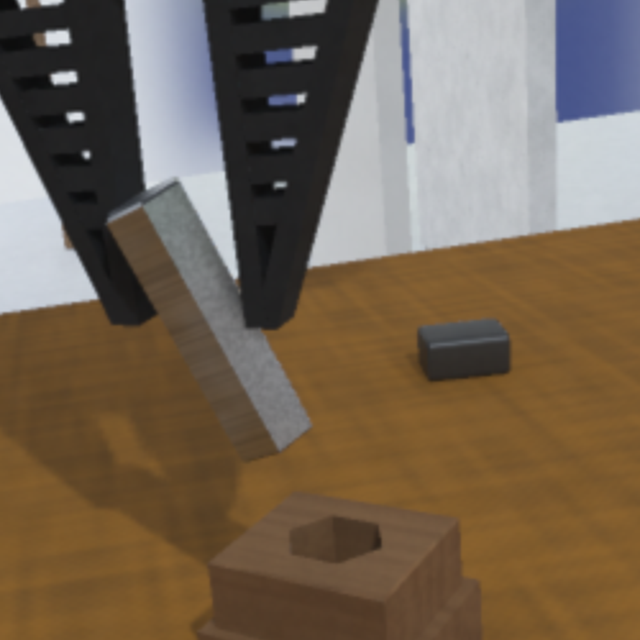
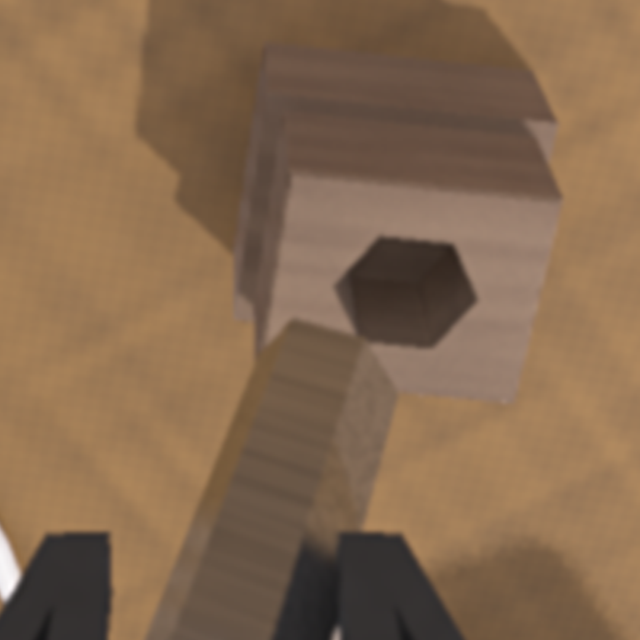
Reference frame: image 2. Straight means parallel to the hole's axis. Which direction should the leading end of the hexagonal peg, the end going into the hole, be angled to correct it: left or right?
left
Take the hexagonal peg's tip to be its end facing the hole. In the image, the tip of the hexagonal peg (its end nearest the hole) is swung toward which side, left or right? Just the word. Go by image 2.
right
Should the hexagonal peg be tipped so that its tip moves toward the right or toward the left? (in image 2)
Its tip should move toward the left.
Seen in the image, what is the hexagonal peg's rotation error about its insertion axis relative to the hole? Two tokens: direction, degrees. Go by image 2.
anticlockwise 6.9
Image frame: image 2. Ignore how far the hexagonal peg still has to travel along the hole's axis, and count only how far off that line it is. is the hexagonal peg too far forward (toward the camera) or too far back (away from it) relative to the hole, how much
too far forward, 5 mm
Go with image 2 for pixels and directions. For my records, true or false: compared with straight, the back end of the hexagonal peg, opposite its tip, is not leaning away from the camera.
False
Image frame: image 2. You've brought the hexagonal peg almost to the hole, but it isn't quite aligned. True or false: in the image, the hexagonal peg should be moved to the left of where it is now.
False
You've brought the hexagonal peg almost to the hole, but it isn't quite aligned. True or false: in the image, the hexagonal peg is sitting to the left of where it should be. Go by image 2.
True
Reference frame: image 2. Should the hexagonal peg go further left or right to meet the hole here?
right
